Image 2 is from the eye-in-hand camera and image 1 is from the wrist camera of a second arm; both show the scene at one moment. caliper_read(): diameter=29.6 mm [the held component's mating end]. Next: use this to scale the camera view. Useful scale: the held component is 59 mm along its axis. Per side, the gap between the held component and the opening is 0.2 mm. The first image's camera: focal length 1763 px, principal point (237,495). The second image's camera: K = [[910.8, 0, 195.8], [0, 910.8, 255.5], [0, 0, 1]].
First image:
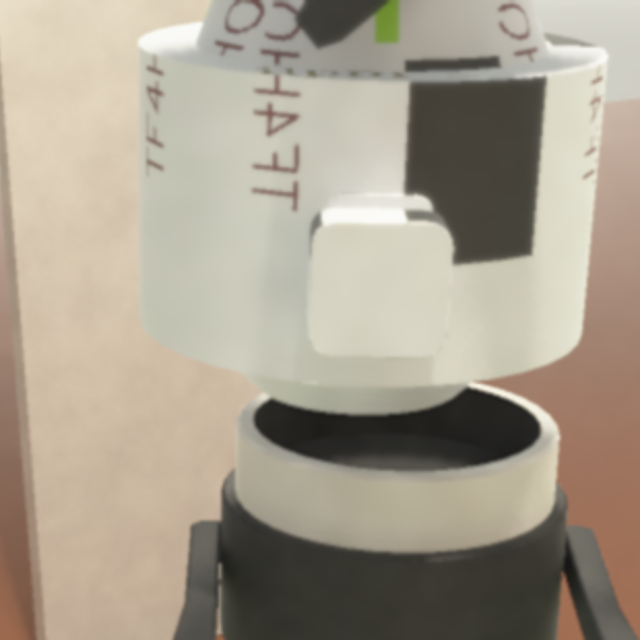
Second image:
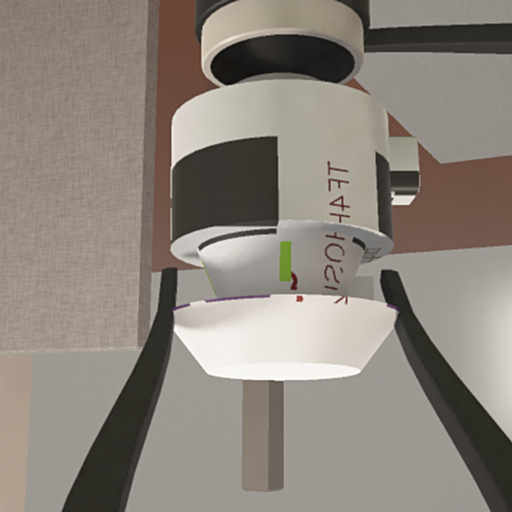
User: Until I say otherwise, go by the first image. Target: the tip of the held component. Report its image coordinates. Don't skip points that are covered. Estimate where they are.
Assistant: (355,379)
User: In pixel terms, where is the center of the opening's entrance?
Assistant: (396,420)
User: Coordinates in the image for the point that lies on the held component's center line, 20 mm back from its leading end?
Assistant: (364,188)
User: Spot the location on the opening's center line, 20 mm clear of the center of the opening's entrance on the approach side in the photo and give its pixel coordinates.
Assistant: (405,231)
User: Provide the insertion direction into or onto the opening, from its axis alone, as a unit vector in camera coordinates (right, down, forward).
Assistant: [-0.01, 0.93, 0.37]
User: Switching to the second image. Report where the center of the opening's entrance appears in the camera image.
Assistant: (282,67)
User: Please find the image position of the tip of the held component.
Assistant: (278,94)
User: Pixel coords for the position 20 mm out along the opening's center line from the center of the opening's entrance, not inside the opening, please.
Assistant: (282,158)
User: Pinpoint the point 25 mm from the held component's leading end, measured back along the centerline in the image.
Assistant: (280,208)
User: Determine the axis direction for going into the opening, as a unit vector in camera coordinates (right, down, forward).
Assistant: [0.01, -0.97, 0.23]
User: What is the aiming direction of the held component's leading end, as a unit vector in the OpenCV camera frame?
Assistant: [0.01, -0.97, 0.23]
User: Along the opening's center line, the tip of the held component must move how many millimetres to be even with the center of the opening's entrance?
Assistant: 4.3 mm
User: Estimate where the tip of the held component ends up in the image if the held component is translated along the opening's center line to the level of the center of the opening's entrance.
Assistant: (278,76)
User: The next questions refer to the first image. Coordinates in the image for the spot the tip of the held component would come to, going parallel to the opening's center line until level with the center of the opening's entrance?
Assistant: (354,418)
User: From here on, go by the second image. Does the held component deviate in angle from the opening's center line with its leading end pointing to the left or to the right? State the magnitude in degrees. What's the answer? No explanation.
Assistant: 0 deg
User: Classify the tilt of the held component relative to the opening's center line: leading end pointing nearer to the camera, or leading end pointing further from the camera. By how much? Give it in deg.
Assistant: 1 deg further
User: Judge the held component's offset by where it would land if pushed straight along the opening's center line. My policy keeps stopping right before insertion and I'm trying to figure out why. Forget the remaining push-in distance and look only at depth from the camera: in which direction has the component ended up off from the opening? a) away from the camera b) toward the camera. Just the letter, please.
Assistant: a
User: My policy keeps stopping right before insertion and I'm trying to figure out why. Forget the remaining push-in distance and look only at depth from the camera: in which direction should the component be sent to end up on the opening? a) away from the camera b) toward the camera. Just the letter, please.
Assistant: b
